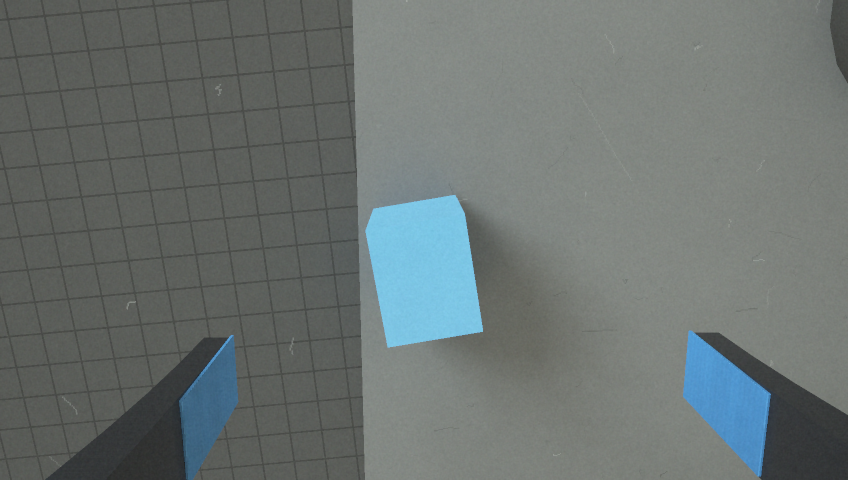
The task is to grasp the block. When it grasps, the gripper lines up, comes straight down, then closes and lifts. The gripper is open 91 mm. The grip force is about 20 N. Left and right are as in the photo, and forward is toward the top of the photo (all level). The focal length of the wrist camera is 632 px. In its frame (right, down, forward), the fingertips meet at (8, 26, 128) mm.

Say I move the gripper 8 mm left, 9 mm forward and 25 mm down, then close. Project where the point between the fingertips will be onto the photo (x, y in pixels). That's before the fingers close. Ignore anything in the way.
(420, 290)

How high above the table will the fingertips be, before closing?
36 mm

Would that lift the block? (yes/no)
no
